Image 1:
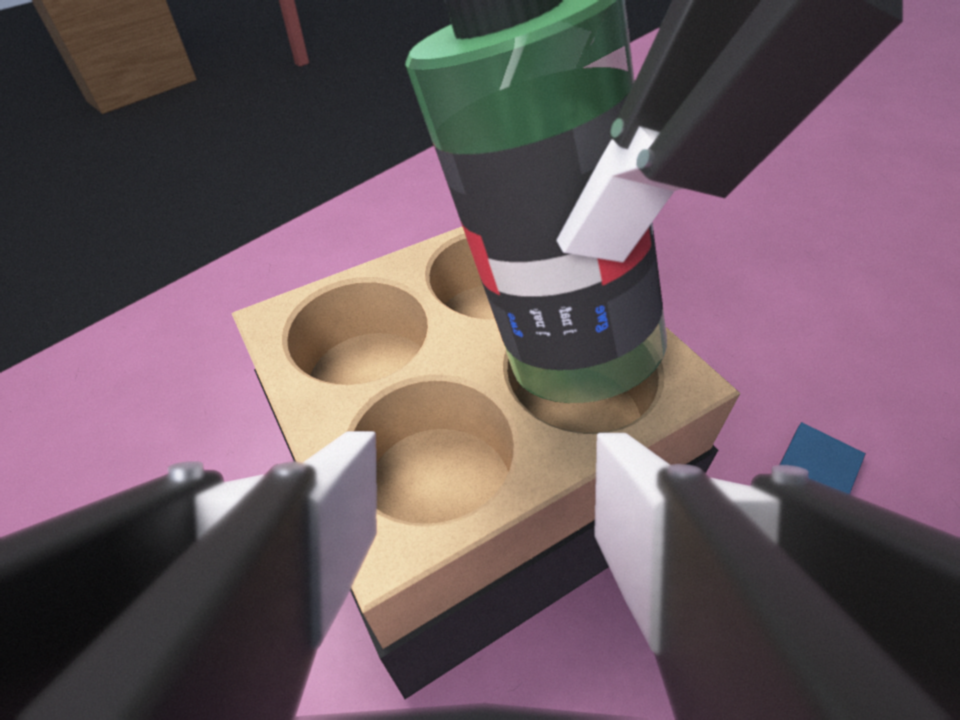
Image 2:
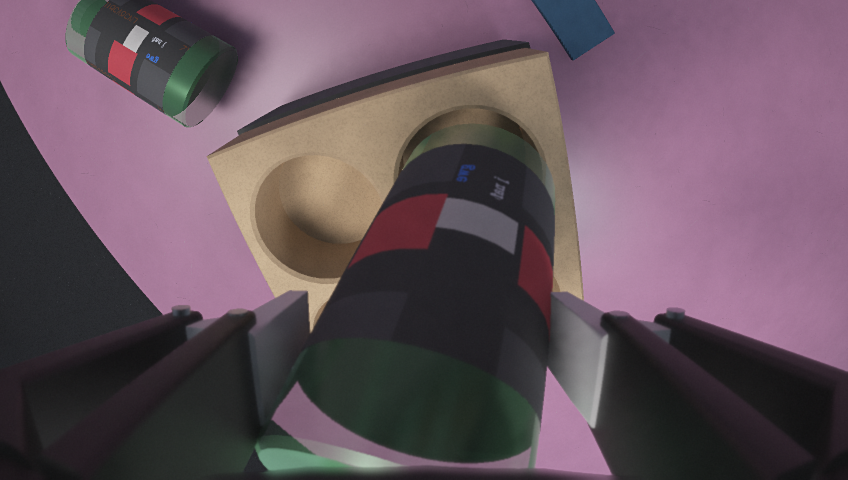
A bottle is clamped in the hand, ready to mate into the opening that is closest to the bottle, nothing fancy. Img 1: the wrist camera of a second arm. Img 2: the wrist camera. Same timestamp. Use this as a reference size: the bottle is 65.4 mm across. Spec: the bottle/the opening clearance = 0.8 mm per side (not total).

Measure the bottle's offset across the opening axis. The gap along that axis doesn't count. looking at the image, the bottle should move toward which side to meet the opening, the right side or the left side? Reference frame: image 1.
the left side
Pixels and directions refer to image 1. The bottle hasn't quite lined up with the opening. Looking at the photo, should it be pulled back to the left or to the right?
It should be pulled back to the left.
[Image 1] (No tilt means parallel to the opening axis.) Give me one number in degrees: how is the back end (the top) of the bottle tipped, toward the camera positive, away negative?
-6°
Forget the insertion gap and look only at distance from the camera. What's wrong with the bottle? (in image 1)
Too close to the camera.
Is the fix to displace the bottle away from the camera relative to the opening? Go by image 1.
Yes
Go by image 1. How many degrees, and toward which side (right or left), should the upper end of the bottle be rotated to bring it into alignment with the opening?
18° to the right
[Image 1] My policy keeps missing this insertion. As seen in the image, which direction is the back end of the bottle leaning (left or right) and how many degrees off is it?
Left, 18 degrees
